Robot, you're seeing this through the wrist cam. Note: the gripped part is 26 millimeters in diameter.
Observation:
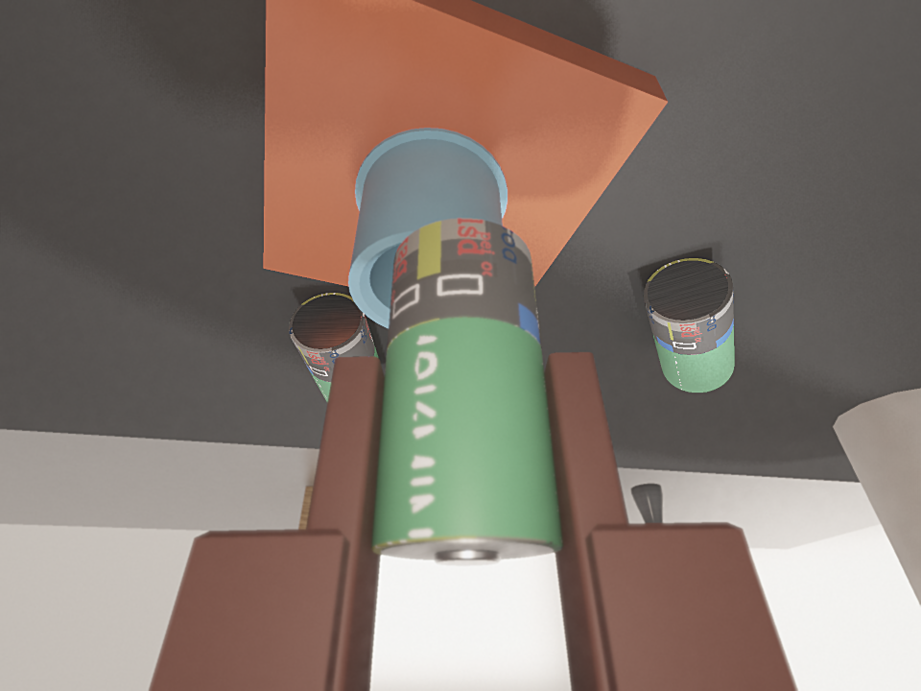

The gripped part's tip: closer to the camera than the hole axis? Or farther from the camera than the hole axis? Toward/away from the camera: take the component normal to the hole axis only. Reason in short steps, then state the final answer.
Leading end at (462, 266), hole at (428, 291)
Gap along the axis ≈ 6.4 mm
Pushed straight in, it lands at (462, 243)
Its miss has a component of 48.3 px closer to the camera
Scale that way ≈ 3.34 px/mm
Offset = 48.3 / 3.34 = 14.5 mm
Answer: closer

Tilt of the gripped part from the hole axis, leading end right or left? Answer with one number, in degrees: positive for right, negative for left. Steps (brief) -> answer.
Leading end at (462, 266)
50 mm back along its center line: (467, 552)
If it were straight, that would be at (468, 547)
The difference has a component of 0.0 px right
At about 7.48 px/mm, that's 0.0 / 7.48 = 0.0 mm
Its back end leans asin(0.0 / 50) = 0° that way
Answer: 0

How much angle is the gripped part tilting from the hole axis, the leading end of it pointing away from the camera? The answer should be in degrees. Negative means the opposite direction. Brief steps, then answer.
Leading end at (462, 266)
50 mm back along its center line: (467, 552)
If it were straight, that would be at (468, 547)
The difference has a component of 6.6 px farther from the camera
At about 1.59 px/mm, that's 6.6 / 1.59 = 4.2 mm
Its back end leans asin(4.2 / 50) = 5° that way, so its leading end points closer to the camera
Answer: -5

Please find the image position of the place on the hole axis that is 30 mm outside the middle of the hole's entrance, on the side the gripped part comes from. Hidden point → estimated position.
(424, 413)

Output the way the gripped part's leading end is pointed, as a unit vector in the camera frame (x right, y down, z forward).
[-0.01, -0.87, 0.49]

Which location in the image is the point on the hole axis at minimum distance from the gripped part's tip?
(428, 313)
